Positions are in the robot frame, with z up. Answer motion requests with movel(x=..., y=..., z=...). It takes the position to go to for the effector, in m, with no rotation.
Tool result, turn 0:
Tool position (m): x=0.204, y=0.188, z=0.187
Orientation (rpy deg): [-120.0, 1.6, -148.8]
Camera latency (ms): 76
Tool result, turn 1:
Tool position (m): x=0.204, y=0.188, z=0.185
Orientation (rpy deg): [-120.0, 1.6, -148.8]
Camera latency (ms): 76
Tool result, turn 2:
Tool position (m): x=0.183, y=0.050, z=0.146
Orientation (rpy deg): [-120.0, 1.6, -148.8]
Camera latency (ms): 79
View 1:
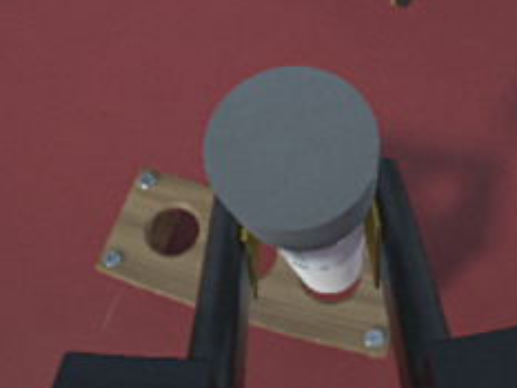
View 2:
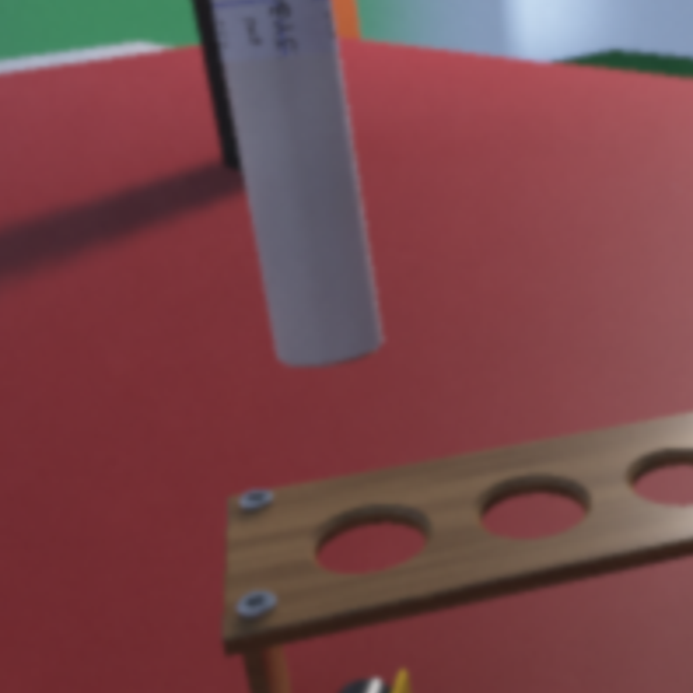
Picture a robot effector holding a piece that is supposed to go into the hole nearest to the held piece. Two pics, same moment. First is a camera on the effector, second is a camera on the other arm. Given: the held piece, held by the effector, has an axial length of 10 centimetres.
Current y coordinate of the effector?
0.050 m
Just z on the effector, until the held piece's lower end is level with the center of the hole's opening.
movel(x=0.183, y=0.050, z=0.112)
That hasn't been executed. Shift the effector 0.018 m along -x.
movel(x=0.165, y=0.050, z=0.146)
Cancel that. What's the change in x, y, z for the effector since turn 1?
x=-0.021, y=-0.138, z=-0.039
